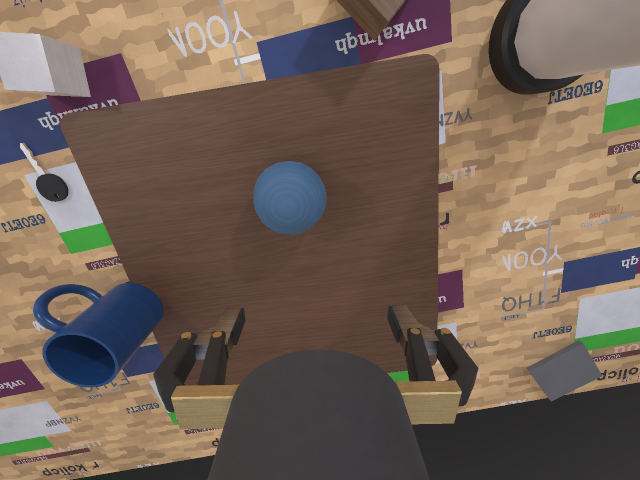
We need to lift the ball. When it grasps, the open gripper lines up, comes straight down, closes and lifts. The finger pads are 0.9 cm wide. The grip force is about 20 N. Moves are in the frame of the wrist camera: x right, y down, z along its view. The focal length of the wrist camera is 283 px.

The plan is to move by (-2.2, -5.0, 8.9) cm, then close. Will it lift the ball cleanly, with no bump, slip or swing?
No

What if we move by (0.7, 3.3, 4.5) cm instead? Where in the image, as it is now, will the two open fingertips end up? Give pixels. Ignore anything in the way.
(270, 341) and (382, 340)

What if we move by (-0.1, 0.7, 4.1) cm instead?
(258, 309) and (372, 307)

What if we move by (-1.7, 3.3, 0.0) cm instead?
(215, 370) and (358, 368)

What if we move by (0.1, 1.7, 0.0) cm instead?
(247, 343) and (389, 340)

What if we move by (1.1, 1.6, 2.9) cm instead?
(271, 326) and (393, 324)

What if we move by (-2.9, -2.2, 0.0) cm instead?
(194, 277) and (337, 275)

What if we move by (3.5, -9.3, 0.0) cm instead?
(304, 155) and (446, 154)

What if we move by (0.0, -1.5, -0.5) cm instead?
(242, 289) and (389, 287)
